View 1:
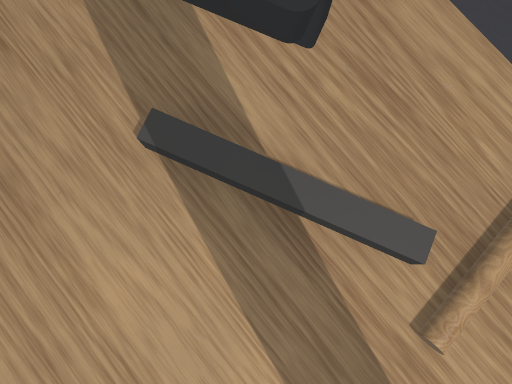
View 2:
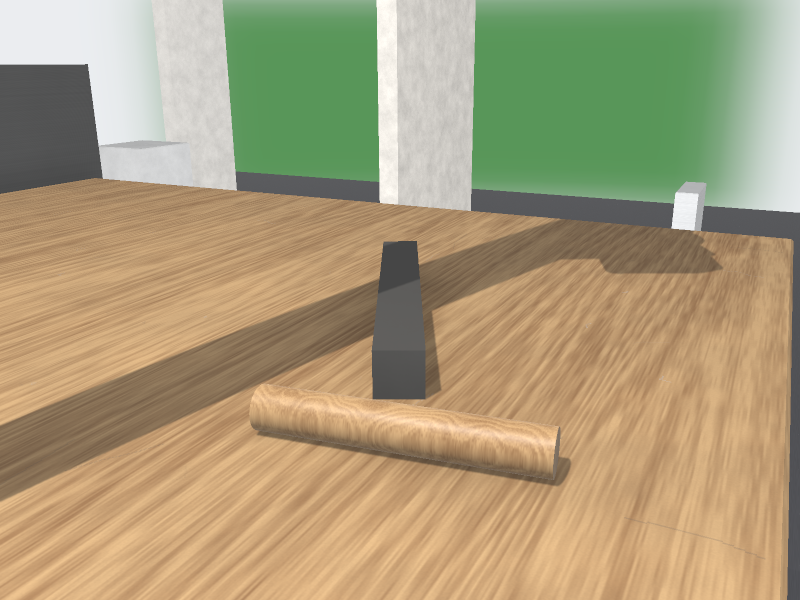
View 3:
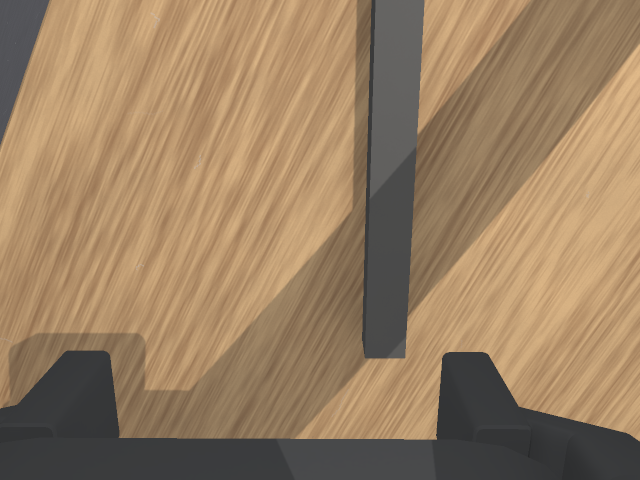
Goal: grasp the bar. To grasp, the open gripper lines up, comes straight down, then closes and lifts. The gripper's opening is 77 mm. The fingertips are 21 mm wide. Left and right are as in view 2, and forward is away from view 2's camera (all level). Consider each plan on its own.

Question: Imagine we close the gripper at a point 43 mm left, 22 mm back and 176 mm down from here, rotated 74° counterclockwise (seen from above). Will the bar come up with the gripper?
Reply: No.

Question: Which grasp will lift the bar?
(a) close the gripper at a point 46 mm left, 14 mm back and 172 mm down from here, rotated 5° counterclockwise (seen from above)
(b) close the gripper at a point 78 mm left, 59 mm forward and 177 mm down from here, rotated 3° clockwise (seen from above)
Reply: (a)

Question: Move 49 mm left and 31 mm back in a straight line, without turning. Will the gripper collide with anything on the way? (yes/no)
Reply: no

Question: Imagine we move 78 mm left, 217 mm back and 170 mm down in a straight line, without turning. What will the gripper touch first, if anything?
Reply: Nothing

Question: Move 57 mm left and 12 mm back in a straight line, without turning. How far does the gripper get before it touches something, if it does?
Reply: All the way

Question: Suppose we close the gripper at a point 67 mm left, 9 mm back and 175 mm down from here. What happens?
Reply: It's held firmly, and lifts cleanly.

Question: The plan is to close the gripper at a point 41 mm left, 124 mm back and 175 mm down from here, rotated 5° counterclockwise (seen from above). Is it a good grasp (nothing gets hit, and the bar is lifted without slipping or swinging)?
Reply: No
